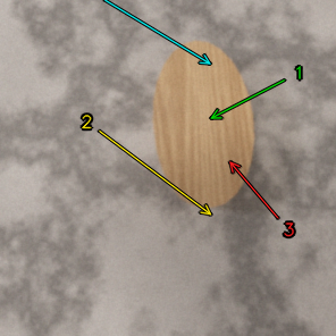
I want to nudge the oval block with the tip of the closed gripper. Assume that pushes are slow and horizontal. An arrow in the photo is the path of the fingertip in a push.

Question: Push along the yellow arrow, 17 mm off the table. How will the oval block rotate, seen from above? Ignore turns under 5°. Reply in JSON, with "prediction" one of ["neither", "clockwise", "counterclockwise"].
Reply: {"prediction": "counterclockwise"}
